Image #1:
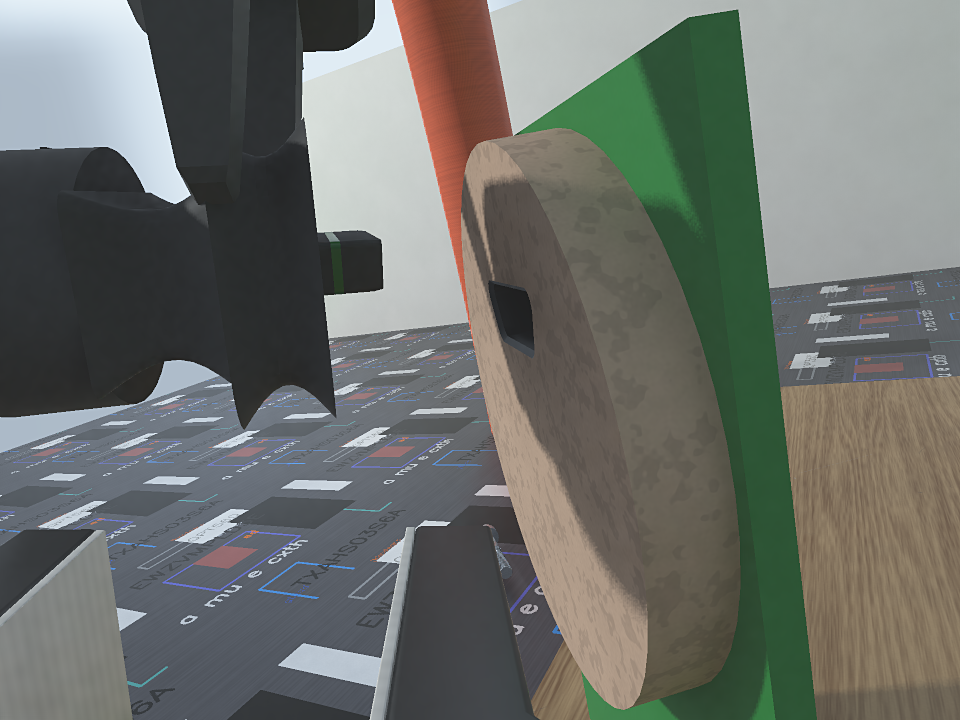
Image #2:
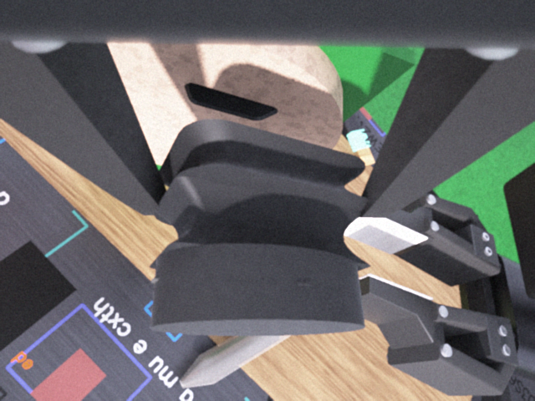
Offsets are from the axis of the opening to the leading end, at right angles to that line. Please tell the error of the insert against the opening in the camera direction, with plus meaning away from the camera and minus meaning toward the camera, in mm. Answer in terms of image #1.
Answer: -8.9 mm

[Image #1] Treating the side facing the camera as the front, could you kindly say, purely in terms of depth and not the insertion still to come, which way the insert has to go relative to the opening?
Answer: Toward the back

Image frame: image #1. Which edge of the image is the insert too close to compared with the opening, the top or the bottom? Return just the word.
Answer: top

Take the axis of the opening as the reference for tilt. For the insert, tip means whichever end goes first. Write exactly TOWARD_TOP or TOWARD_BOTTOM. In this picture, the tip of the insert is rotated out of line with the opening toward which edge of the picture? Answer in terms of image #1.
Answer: TOWARD_BOTTOM

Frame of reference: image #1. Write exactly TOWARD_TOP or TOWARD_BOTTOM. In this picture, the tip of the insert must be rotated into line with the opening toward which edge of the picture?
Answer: TOWARD_TOP

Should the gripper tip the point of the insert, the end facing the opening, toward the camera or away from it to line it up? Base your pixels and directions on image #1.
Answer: Toward the camera
